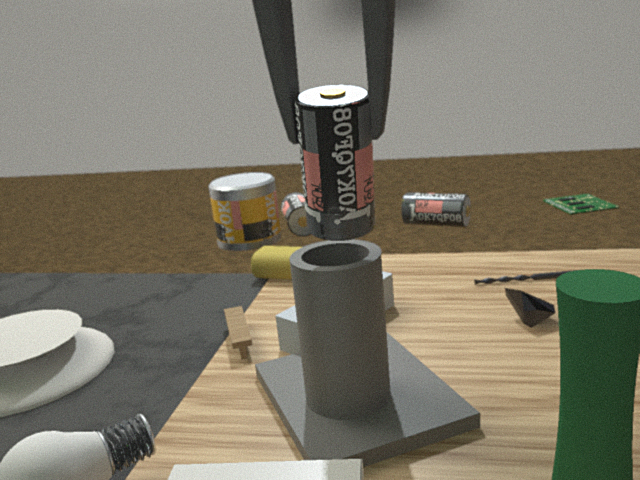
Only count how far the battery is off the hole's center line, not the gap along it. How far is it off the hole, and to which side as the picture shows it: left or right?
3 mm to the right

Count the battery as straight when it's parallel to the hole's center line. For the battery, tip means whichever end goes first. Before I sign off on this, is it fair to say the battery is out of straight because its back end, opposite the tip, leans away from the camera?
No

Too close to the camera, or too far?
Too close.

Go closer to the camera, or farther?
Farther.

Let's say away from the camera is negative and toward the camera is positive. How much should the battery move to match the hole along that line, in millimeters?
-4 mm
